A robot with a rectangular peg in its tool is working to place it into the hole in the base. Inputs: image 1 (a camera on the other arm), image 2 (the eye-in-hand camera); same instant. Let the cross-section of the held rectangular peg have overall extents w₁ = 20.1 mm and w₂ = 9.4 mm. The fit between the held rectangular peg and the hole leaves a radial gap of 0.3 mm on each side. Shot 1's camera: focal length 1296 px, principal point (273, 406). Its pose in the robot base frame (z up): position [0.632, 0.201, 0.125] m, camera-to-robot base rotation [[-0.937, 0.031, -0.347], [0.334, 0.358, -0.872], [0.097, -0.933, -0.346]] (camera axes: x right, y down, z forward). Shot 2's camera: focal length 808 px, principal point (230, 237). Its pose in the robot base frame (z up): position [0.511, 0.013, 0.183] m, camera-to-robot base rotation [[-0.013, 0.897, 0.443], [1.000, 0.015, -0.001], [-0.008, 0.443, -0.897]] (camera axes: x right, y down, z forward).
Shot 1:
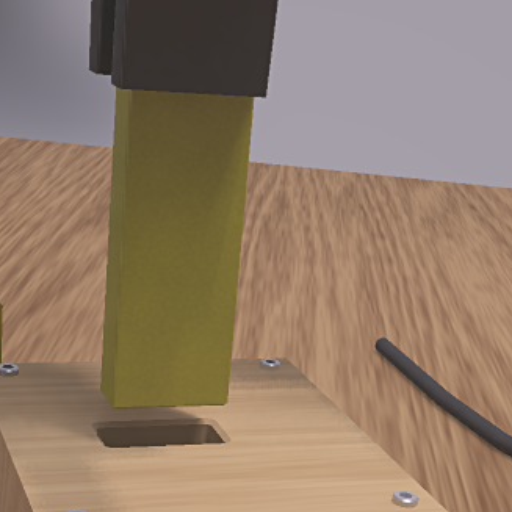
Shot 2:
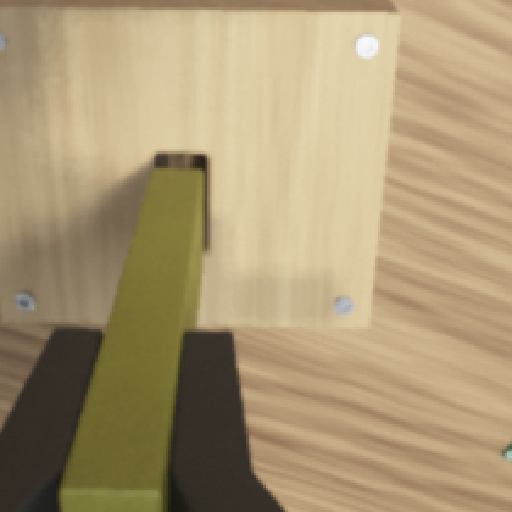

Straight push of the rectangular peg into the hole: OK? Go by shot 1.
Yes. It's lined up and straight, so slide it straight in.
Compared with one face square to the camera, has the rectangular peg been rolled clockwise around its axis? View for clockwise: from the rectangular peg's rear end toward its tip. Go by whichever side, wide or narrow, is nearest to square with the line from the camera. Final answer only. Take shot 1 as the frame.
no
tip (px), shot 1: (163, 398)
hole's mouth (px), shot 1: (161, 432)
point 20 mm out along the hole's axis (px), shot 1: (169, 320)
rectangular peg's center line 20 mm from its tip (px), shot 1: (171, 283)
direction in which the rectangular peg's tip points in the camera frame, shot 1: [-0.09, 0.94, 0.34]
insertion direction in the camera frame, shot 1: [-0.10, 0.93, 0.35]
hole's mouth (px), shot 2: (181, 206)
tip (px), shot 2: (178, 219)
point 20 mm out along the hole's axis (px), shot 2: (173, 254)
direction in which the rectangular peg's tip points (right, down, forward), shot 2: [0.02, -0.44, 0.90]
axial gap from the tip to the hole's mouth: 6 mm
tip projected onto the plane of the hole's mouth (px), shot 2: (180, 205)
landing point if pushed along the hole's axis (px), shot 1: (161, 432)
